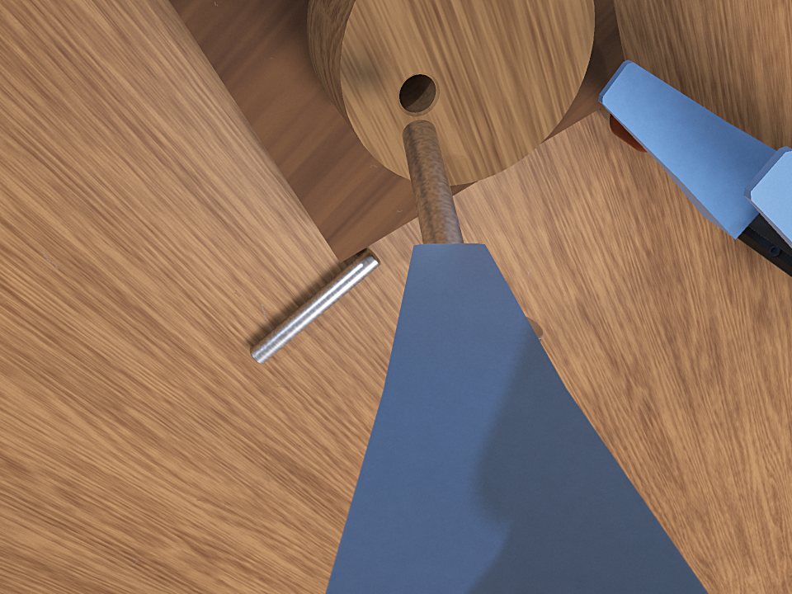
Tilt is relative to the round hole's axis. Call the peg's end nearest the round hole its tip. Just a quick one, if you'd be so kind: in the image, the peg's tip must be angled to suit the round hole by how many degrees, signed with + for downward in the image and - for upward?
+12.9°

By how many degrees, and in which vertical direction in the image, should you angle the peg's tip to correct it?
12.9° down

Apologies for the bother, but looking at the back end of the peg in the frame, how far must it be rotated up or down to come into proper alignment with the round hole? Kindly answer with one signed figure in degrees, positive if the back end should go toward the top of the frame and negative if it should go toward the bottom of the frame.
+12.9°

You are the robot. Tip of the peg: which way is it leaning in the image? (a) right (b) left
a

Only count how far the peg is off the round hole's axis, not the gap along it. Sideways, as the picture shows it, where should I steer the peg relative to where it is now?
Further right

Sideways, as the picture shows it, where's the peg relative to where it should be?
Too far left

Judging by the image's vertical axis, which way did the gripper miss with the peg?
Down

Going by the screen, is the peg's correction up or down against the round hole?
The correction is up on the screen.

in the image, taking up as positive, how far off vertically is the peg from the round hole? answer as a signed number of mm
-1.9 mm
